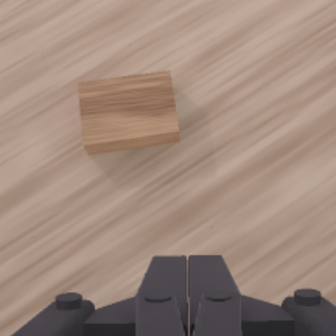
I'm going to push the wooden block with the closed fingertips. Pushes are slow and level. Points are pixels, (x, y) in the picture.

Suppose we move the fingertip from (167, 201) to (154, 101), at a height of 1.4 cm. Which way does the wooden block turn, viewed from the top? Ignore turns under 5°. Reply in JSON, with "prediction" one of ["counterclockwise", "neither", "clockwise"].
{"prediction": "counterclockwise"}
